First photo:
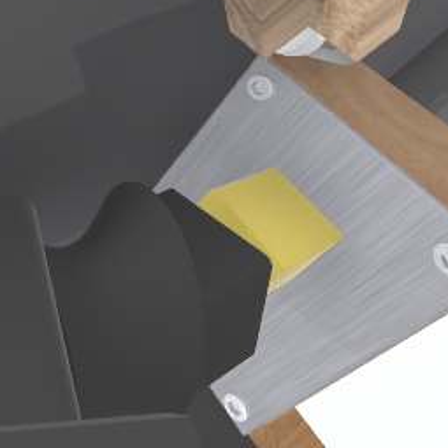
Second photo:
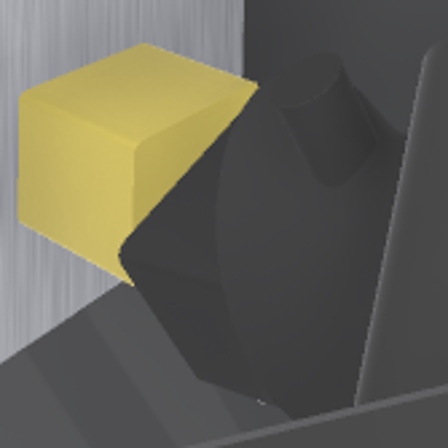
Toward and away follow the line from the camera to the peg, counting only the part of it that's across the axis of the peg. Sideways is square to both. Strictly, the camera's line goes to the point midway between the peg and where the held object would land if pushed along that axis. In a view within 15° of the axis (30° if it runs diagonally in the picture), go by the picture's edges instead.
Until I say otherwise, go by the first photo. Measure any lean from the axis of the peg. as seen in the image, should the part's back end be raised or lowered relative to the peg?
it should be raised.
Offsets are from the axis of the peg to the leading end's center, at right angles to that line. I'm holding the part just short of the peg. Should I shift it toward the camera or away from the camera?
I should shift it away from the camera.
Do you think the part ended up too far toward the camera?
Yes
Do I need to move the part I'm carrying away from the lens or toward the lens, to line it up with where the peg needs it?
I need to move it away from the lens.
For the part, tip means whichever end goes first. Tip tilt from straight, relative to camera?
9.9° toward the camera.
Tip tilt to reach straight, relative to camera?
9.9° away from the camera.
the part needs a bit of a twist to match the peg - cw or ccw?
cw
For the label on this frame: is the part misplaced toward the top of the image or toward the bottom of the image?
Bottom
